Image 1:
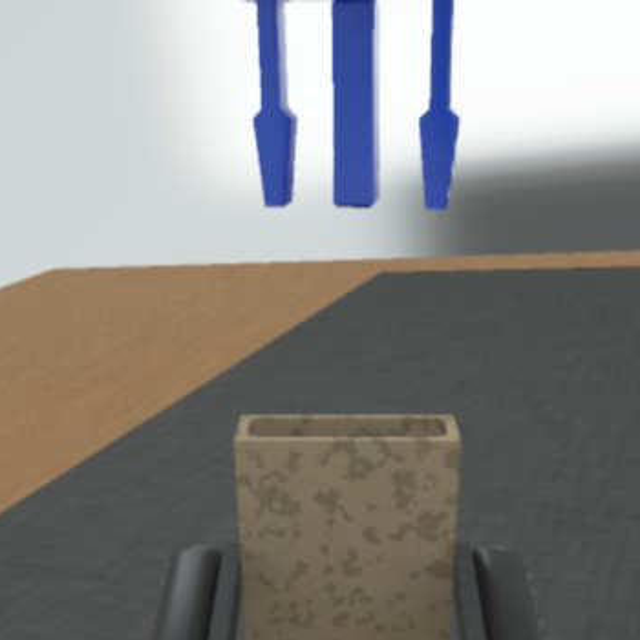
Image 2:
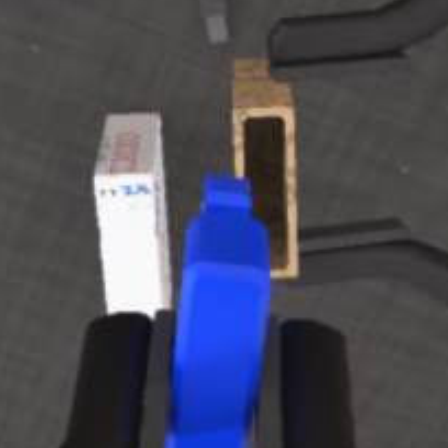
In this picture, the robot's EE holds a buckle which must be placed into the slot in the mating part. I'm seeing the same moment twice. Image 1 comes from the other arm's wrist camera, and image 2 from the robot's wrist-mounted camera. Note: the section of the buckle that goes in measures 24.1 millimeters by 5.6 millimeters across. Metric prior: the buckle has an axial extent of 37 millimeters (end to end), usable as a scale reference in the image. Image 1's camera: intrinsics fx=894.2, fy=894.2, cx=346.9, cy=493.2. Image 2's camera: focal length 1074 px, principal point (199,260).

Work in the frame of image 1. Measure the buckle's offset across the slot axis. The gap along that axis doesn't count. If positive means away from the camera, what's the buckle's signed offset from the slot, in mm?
+6.8 mm
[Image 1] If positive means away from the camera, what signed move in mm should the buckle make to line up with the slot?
-6.8 mm
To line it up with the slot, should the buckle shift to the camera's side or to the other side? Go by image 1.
the camera's side
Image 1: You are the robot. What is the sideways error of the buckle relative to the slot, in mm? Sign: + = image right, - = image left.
+1.1 mm
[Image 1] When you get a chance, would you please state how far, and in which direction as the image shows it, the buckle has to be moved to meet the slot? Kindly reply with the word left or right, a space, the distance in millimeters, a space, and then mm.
left 1.1 mm
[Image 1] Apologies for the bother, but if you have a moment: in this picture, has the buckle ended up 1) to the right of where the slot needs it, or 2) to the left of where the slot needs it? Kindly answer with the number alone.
1
